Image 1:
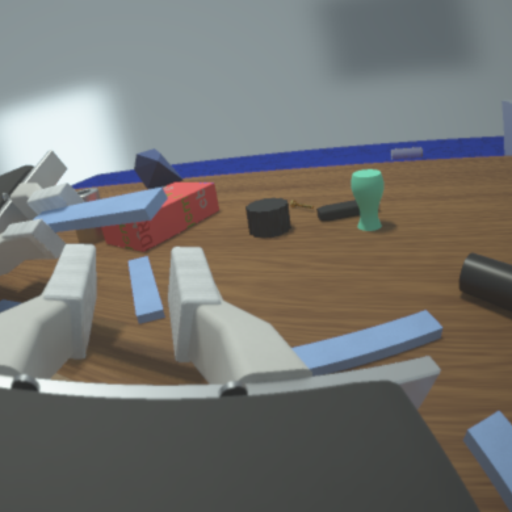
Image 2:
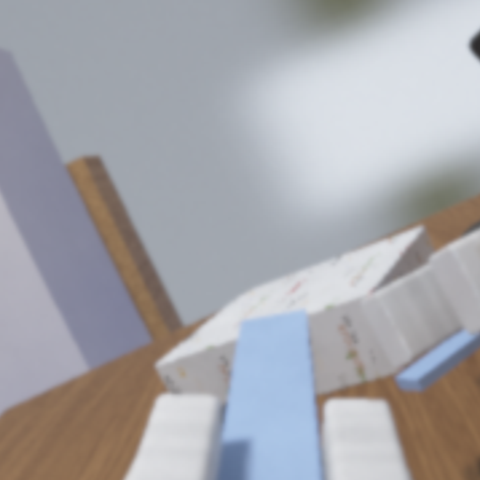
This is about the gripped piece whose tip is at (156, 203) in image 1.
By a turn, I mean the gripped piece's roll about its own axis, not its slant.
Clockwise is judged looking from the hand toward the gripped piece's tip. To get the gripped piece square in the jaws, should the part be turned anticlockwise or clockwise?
Clockwise

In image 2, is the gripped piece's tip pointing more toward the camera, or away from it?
Away

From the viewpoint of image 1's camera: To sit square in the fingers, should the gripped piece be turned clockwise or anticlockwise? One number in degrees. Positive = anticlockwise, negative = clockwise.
12
